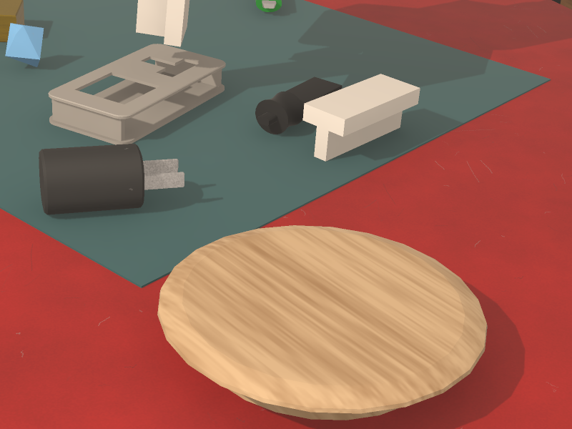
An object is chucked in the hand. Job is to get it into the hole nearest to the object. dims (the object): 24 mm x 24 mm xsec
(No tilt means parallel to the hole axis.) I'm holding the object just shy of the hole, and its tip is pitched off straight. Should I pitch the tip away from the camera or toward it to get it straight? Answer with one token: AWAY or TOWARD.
TOWARD

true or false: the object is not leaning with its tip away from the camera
false

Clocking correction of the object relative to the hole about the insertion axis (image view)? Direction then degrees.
CW 26 deg

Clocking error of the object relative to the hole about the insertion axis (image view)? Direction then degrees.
CCW 26 deg

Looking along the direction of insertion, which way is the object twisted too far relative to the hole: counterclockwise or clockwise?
counterclockwise

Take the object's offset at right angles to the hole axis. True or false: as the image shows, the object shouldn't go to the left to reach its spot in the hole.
True

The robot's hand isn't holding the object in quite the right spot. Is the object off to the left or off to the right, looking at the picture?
It's off to the left.

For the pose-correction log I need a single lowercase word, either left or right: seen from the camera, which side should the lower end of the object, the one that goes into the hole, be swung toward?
right

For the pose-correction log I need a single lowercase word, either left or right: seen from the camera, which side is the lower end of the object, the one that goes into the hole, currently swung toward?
left
